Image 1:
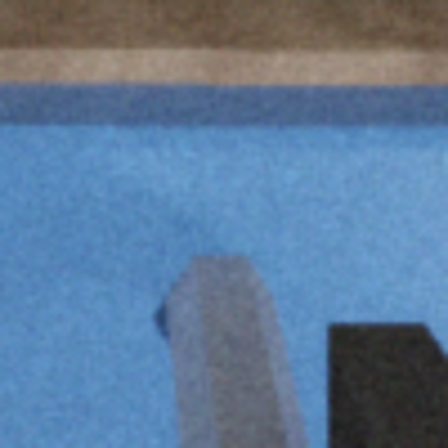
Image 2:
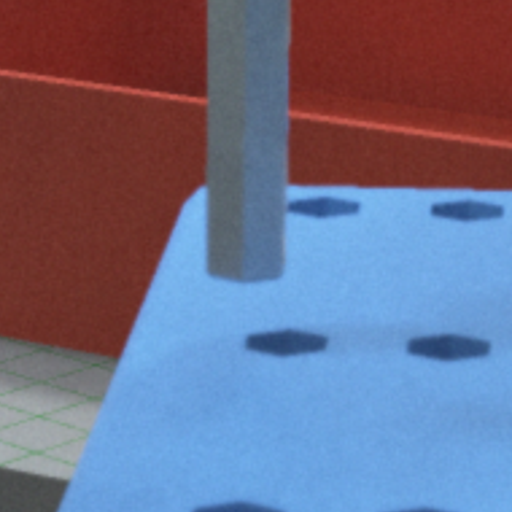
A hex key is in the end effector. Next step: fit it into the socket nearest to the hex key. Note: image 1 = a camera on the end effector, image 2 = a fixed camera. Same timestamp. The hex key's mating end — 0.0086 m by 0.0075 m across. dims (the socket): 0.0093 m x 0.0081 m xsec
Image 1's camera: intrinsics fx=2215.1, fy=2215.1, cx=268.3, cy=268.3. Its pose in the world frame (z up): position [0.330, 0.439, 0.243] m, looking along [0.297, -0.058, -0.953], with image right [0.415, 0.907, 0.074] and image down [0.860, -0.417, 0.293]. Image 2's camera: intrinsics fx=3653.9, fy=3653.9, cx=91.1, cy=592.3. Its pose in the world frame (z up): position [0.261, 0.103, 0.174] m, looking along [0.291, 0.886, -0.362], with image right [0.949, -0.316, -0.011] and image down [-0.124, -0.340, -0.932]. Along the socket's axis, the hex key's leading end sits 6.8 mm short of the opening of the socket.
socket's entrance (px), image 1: [207, 318]
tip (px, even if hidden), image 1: [219, 297]
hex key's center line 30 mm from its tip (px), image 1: [242, 436]
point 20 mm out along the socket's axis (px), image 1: [220, 402]
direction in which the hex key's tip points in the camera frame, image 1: [-0.07, -0.30, 0.95]
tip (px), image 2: [245, 273]
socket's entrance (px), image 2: [286, 342]
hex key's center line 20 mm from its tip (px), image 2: [248, 71]
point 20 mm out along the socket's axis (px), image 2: [287, 143]
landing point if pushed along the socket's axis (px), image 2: [245, 339]
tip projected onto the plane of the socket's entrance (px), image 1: [215, 272]
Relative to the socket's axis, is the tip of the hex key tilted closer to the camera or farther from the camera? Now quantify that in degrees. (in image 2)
farther, 0.1°
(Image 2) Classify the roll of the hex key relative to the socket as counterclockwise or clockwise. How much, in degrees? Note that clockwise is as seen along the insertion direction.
counterclockwise, 1.4°
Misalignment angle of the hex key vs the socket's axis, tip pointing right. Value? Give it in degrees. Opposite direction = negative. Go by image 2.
-0.4
